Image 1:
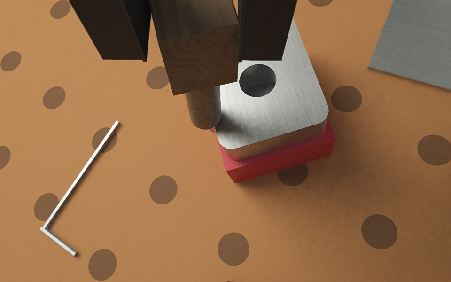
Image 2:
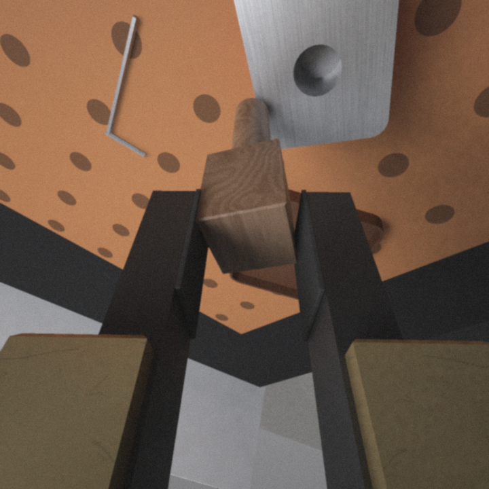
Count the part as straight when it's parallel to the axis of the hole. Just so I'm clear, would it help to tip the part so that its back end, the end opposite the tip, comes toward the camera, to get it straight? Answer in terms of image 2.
No

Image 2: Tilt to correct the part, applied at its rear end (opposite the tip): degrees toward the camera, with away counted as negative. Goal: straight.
-3°

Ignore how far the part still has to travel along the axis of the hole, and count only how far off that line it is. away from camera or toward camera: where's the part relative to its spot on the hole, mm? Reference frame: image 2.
away from camera, 22.9 mm

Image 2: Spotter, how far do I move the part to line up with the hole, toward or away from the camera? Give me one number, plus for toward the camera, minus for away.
+22.9 mm

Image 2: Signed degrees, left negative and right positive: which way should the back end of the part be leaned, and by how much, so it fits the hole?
-10°

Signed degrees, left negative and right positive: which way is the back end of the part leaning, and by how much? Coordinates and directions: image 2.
+10°

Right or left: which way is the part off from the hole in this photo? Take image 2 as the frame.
It's off to the left.

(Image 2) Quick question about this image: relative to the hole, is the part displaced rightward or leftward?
It's displaced leftward.
